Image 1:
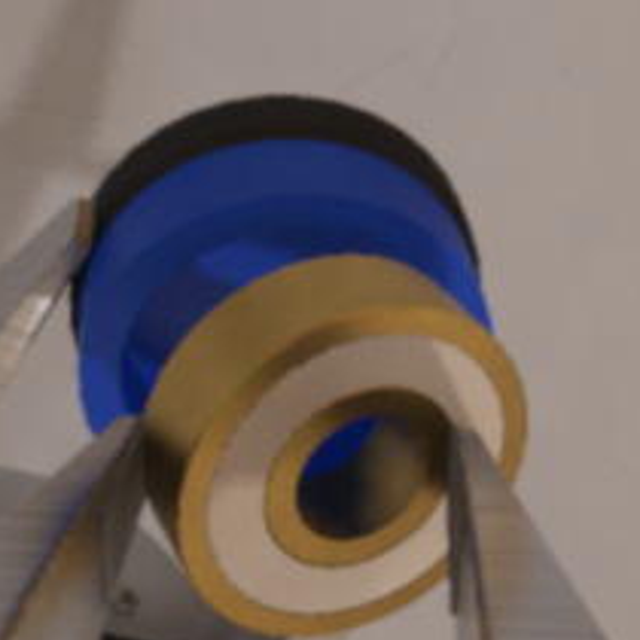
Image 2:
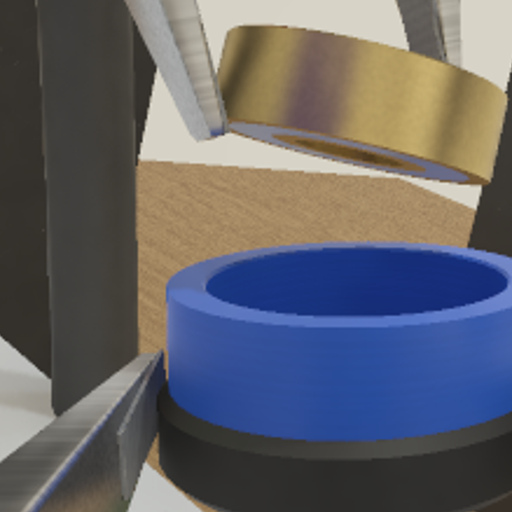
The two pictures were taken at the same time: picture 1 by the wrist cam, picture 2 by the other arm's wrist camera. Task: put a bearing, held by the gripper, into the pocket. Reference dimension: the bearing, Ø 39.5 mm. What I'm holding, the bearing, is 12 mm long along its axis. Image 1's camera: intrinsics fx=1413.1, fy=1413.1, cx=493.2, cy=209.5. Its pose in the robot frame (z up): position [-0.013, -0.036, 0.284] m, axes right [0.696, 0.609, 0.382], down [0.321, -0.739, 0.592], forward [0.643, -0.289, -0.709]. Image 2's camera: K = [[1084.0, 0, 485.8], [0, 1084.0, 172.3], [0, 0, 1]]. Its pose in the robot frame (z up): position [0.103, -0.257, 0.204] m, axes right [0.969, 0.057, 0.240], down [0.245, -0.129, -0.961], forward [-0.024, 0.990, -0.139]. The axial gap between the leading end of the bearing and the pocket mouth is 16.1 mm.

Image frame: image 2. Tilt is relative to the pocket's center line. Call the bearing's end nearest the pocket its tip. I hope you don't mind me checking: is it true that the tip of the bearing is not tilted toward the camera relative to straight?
No

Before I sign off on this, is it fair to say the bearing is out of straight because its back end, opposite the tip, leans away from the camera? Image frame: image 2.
Yes

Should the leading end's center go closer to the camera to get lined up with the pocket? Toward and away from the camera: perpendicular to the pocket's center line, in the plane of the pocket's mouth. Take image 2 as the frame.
Yes

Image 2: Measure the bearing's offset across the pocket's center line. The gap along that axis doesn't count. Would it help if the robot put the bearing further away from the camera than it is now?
No

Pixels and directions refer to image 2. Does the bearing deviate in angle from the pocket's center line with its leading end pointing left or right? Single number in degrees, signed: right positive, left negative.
-13

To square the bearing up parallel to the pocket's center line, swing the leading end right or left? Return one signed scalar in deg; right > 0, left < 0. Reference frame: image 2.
13

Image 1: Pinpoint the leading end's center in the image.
(317, 418)

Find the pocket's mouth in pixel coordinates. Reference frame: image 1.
(292, 373)

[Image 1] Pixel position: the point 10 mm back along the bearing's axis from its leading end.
(354, 467)

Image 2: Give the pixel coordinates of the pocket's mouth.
(359, 277)

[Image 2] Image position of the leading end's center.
(349, 153)

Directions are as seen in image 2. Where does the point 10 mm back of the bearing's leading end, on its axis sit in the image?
(365, 83)

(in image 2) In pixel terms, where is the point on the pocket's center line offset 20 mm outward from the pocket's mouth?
(359, 129)

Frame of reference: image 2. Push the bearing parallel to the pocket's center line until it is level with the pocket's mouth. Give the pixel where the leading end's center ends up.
(349, 268)

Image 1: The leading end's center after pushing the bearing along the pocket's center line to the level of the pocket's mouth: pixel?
(302, 333)
